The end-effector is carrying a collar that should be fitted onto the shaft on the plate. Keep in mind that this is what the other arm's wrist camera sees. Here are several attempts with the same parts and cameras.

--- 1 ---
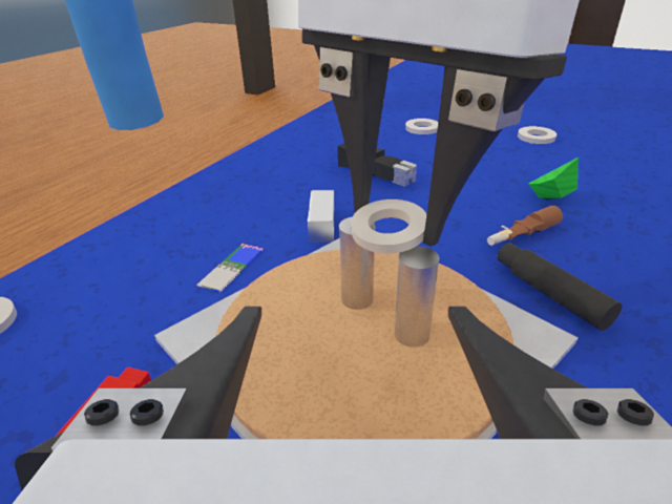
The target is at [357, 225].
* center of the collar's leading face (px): [389, 229]
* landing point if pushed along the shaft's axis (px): [389, 234]

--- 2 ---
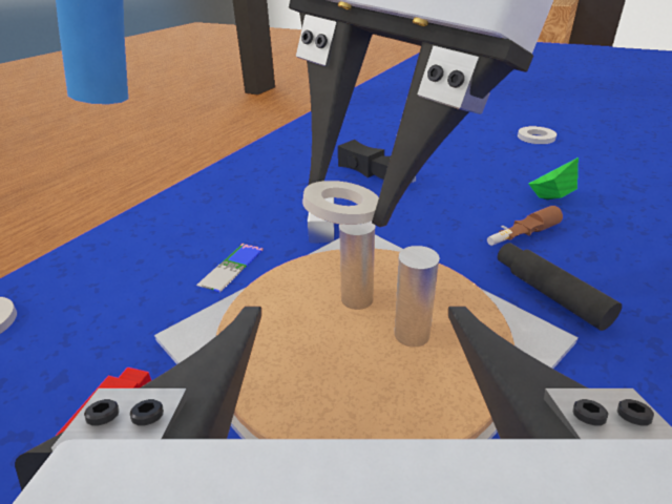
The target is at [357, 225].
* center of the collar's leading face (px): [340, 206]
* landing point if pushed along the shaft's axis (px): [341, 231]

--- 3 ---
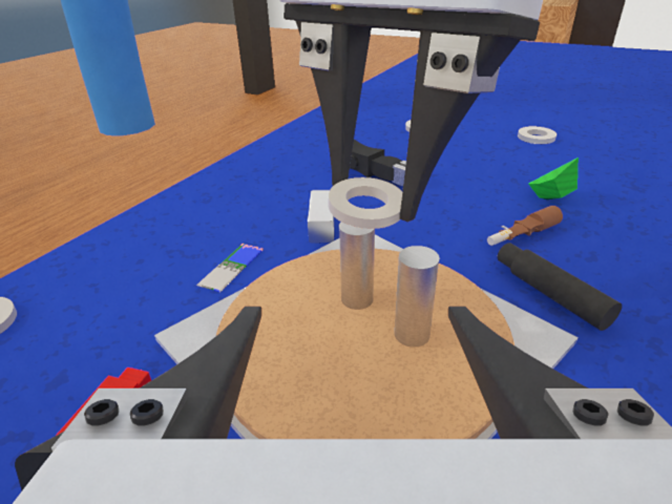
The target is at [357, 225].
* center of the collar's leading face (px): [366, 206]
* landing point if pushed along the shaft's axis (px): [365, 230]

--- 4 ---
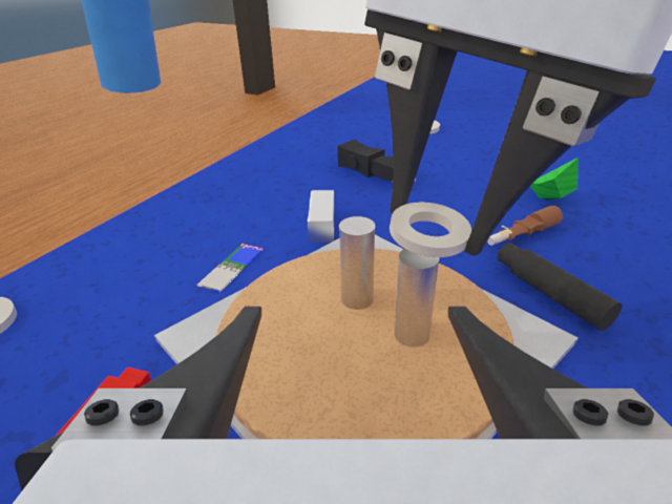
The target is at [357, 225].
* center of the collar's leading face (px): [428, 233]
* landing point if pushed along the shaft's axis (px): [427, 243]

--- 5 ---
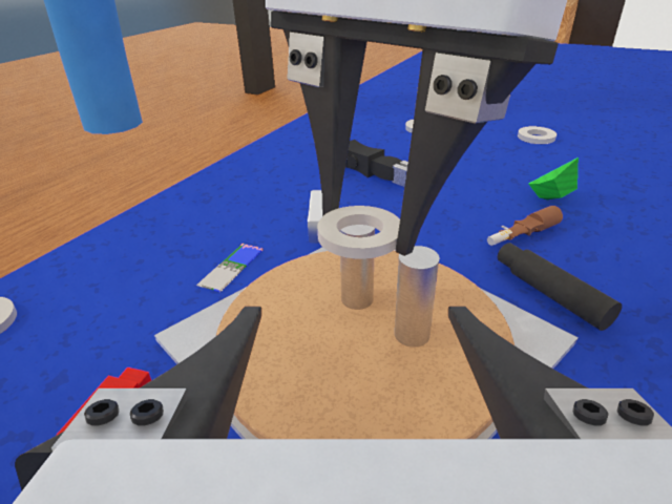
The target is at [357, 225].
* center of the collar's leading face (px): [359, 236]
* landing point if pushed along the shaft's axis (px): [359, 259]
